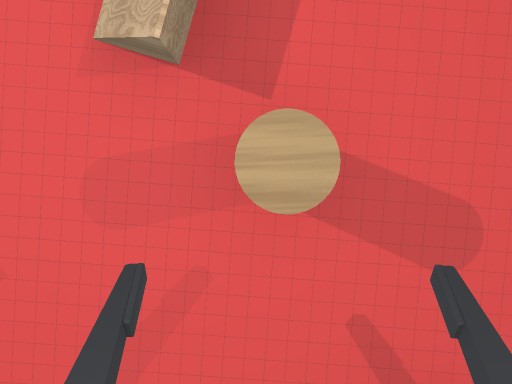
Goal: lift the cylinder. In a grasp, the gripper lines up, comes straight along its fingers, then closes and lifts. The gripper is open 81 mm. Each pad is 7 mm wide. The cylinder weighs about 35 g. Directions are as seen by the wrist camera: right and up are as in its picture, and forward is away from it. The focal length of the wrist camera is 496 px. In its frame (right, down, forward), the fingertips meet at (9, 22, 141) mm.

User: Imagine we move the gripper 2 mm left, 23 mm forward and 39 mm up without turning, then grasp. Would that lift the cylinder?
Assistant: Yes.
